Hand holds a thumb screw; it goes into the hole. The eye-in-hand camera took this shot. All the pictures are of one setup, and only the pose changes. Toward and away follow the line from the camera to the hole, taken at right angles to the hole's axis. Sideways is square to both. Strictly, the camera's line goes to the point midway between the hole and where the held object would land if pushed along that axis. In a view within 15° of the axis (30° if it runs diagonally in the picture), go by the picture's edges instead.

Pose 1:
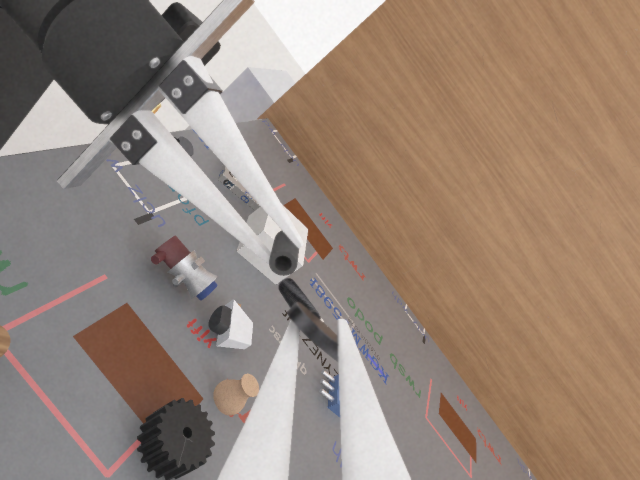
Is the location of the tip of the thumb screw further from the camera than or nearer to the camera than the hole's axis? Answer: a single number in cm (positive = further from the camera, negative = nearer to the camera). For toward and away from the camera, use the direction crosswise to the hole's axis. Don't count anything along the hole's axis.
0.04

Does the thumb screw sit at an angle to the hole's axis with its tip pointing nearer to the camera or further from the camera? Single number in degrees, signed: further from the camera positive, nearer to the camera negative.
8
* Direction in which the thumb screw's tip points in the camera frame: [-0.34, -0.31, 0.89]
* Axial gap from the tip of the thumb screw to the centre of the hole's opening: 1.96 cm

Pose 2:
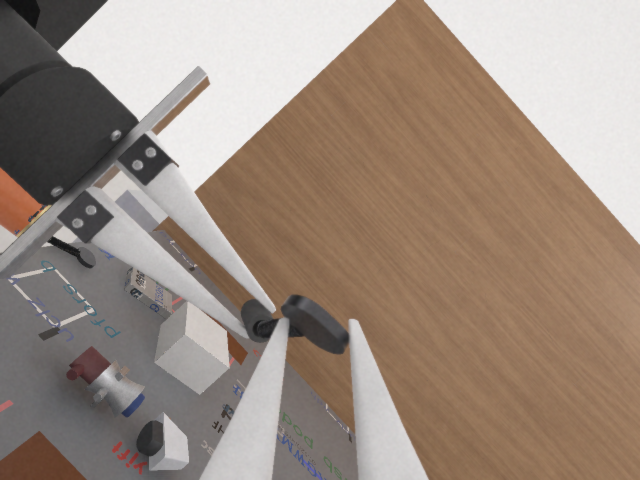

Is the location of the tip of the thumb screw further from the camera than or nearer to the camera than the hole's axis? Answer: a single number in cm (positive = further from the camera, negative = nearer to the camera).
-0.31

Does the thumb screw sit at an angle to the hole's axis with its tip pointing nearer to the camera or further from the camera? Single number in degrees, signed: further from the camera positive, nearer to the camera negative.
12
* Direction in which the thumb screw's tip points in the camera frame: [-0.53, 0.20, 0.83]
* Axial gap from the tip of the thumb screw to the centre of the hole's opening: 1.05 cm

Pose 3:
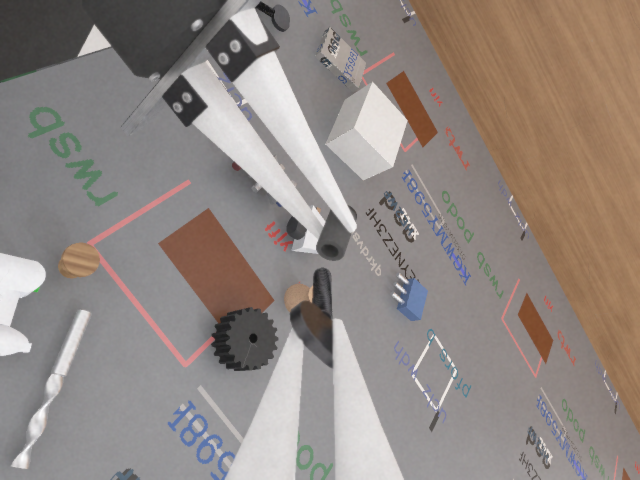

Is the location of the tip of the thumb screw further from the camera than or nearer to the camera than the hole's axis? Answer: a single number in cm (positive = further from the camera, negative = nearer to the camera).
0.21

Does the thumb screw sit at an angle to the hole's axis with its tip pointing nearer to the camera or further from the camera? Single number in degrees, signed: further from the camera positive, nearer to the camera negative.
22
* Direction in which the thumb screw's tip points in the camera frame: [0.01, -0.43, 0.90]
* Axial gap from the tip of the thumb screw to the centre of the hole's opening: 1.30 cm

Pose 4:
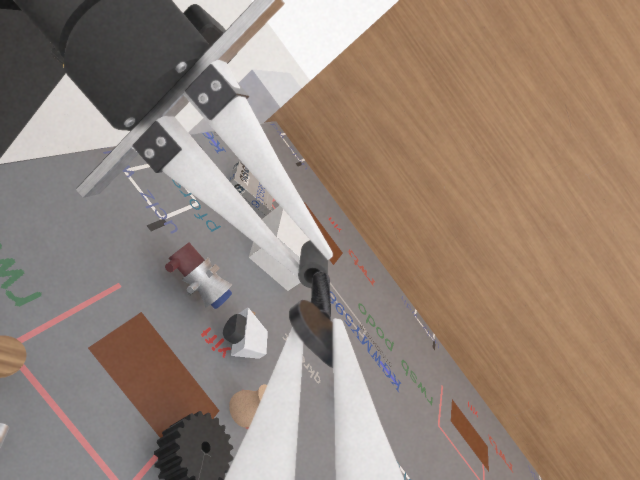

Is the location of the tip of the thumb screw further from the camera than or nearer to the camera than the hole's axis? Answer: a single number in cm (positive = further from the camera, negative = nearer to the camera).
-0.23

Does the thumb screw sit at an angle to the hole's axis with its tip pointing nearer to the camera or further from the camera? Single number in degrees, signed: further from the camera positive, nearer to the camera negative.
1
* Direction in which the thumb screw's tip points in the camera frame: [0.01, -0.38, 0.92]
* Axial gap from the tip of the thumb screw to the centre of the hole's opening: 0.71 cm

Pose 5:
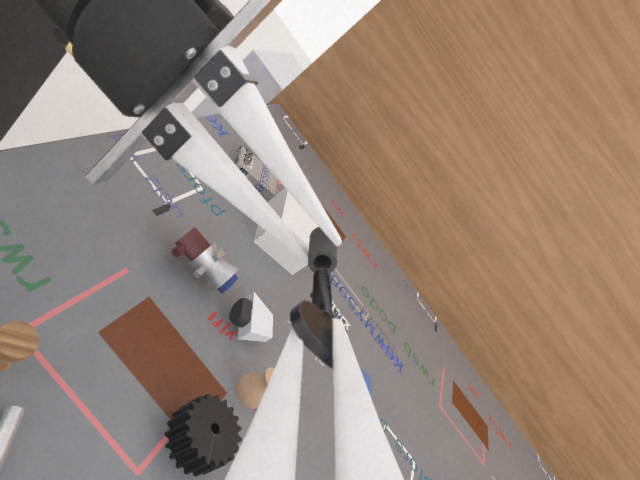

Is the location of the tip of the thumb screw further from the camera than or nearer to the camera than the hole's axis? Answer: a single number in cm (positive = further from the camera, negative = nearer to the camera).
0.00

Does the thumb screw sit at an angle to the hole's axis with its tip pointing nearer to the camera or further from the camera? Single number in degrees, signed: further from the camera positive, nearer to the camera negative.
0
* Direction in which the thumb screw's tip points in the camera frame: [0.01, -0.43, 0.90]
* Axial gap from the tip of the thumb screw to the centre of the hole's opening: 1.13 cm
